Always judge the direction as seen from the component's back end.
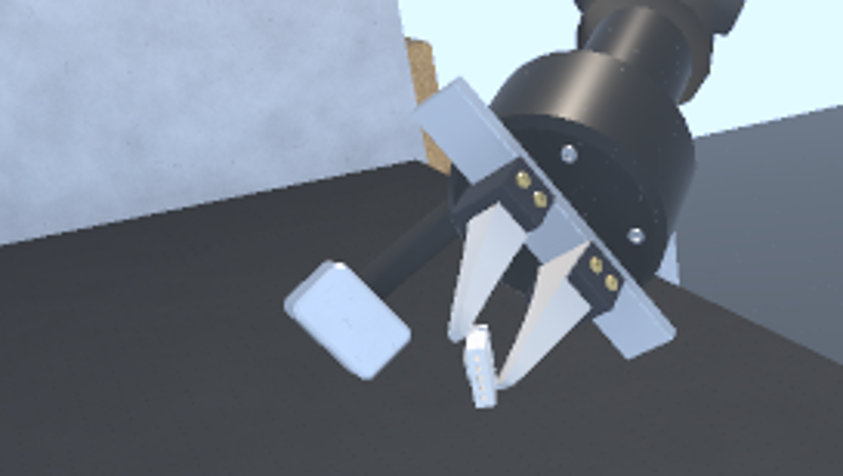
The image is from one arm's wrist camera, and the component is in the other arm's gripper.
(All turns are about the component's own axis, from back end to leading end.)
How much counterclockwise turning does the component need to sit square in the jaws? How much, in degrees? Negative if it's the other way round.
-31.5

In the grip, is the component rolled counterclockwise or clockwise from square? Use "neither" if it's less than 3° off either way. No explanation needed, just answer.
counterclockwise
